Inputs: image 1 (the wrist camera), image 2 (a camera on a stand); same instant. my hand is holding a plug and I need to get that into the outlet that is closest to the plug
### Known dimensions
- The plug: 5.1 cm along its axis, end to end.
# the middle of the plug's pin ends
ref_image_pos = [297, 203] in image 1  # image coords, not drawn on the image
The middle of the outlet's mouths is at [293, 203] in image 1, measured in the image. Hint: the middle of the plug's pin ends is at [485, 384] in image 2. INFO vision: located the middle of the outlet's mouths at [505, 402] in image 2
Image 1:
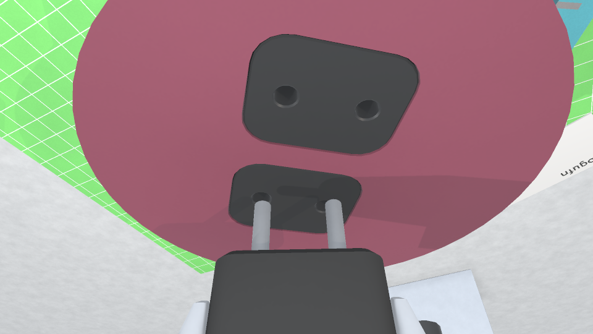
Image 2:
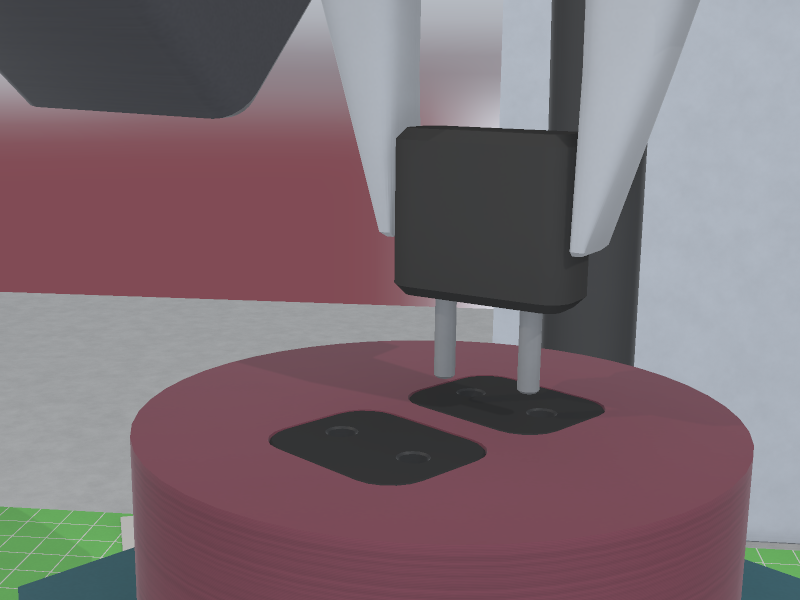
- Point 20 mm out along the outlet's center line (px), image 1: [293, 264]
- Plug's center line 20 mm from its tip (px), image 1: [299, 271]
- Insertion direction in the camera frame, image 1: [-0.01, -0.73, 0.68]
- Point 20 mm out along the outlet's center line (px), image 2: [508, 308]
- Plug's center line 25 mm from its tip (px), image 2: [488, 262]
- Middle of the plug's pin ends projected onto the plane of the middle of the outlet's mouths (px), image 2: [484, 409]
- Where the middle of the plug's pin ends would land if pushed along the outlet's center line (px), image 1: [297, 188]
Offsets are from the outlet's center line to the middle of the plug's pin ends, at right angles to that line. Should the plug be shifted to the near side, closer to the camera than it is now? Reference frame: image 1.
No
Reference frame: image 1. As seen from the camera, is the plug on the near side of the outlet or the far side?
near
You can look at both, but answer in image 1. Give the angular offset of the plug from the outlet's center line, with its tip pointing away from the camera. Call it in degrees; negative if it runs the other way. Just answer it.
0
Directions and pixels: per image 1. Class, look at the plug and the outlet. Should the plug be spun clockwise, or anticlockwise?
clockwise
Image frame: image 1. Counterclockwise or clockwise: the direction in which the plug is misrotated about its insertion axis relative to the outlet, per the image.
counterclockwise
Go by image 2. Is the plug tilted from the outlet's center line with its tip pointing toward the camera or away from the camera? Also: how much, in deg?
0°
